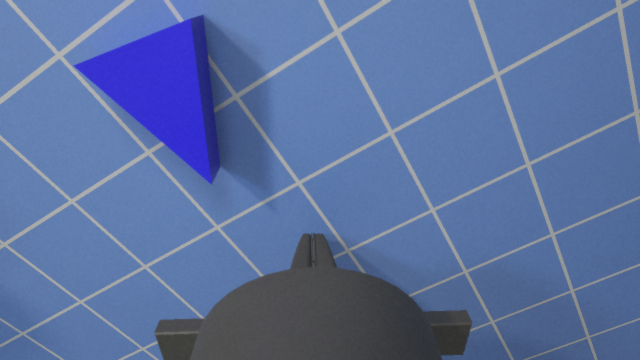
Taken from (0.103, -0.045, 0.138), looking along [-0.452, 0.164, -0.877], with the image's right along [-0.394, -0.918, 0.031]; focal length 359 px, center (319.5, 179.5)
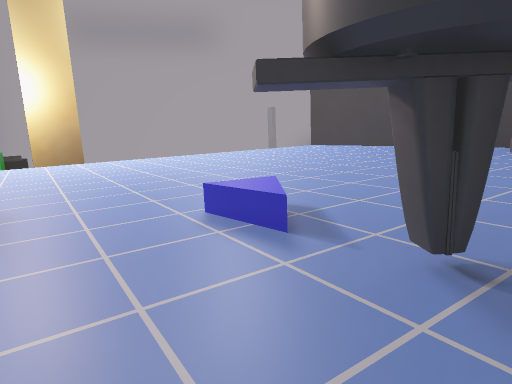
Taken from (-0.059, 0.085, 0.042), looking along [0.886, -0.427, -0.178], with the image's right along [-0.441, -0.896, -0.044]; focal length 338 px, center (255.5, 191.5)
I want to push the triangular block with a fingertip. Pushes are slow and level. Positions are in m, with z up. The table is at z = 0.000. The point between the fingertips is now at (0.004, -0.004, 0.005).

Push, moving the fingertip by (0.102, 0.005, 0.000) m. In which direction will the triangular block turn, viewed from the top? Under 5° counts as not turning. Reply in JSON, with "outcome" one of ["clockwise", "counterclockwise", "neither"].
{"outcome": "counterclockwise"}

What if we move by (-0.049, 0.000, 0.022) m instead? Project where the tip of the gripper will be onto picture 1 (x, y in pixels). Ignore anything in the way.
(355, 346)

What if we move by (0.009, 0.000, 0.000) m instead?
(305, 230)
